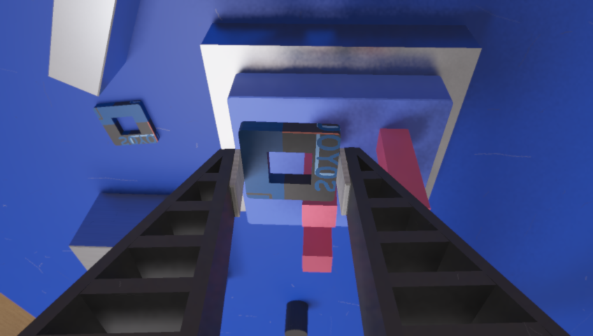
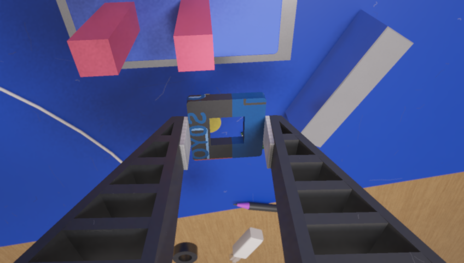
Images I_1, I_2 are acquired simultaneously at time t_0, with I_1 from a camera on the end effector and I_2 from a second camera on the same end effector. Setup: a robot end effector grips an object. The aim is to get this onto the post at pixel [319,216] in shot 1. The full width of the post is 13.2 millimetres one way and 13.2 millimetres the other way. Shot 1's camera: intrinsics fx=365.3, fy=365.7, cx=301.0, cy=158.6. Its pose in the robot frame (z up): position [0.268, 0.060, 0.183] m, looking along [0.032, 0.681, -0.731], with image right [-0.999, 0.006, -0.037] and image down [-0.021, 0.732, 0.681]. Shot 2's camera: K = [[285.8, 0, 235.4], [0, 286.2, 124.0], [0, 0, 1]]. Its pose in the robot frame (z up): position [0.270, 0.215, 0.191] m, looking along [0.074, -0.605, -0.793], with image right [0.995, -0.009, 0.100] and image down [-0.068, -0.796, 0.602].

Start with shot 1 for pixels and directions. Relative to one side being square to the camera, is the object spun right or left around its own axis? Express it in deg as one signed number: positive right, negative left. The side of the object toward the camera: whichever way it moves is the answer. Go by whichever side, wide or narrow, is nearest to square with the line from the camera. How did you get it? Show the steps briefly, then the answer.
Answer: Across its leading end, its midline runs from x=244, y=157 to x=336, y=160
Square to the camera, that would run from x=244, y=154 to x=336, y=162
So it's rolled about 4° left
=> -4
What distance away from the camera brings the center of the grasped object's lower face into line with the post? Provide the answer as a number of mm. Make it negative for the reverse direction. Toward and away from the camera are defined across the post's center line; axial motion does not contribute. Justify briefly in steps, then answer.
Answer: Shot 1: leading end at x=290, y=158, post at x=319, y=216
Shot 2: leading end at x=226, y=124, post at x=194, y=53
Let g be the gap along the axis, d the offset away from shot 1's camera, and s the offset to the right in shot 1
s ≈ -10.9 mm
In shot 1 it looks -18.7 mm out along the axis: 0.79 g + 0.62 d + 0.03 s = -18.7
In shot 2 it looks 27.9 mm out along the axis: 0.39 g - 0.91 d + 0.1 s = 27.9
Solving: g = 1.3 mm, d = -31.3 mm
=> 31.3
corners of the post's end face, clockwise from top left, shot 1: x=302, y=205, x=337, y=205, x=335, y=227, x=302, y=226
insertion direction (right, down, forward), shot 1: [0.04, -0.68, 0.73]
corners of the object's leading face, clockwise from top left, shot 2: x=186, y=95, x=264, y=91, x=259, y=149, x=193, y=153
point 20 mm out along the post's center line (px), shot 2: x=194, y=80
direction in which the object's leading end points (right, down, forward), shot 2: [-0.10, -0.60, 0.79]
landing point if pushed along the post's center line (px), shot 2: x=226, y=122
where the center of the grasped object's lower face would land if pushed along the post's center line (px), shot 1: x=290, y=156
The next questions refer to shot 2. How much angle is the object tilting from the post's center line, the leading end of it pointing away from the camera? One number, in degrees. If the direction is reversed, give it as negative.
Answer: 0
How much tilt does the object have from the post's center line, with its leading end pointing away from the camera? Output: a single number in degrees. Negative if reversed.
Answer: 0
